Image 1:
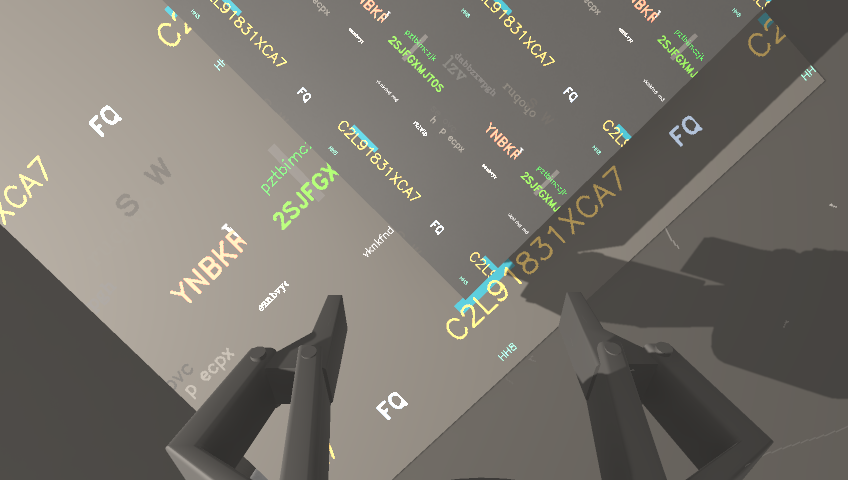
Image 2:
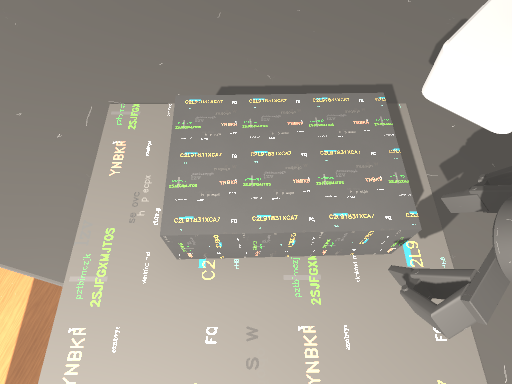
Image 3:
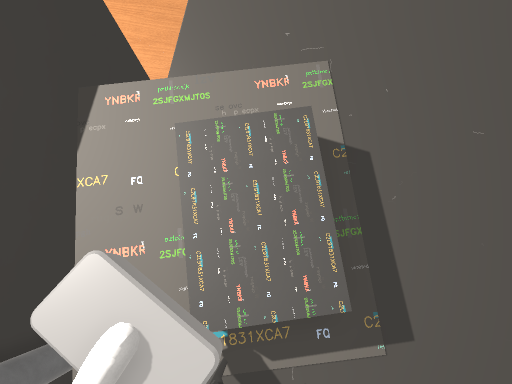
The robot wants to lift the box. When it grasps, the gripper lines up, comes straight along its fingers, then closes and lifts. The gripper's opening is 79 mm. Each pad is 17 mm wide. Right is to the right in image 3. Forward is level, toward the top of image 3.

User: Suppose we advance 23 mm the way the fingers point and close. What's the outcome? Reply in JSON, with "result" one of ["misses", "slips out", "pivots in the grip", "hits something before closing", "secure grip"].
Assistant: {"result": "slips out"}
